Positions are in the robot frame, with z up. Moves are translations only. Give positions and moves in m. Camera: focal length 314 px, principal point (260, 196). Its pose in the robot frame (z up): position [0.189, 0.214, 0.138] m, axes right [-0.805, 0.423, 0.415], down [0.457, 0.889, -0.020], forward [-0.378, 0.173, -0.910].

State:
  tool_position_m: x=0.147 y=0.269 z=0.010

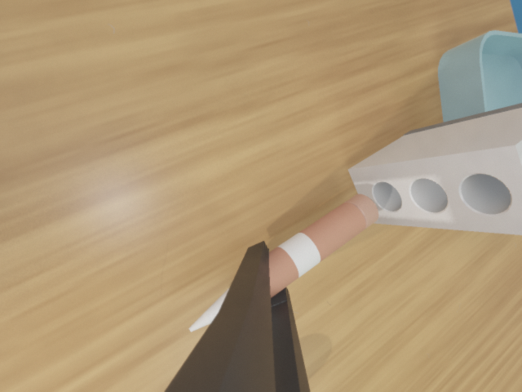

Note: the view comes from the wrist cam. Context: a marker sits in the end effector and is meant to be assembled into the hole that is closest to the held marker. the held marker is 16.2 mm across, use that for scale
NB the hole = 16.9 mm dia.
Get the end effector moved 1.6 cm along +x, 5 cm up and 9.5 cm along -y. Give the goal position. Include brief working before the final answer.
Now at x=0.147 y=0.269 z=0.010
Move by x=0.016 y=-0.095 z=0.050
x: 0.147 + 0.016 = 0.163
y: 0.269 - 0.095 = 0.174
z: 0.010 + 0.050 = 0.060
=> x=0.163 y=0.174 z=0.060
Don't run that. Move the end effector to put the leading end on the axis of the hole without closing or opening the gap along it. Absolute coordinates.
x=0.147 y=0.269 z=0.013
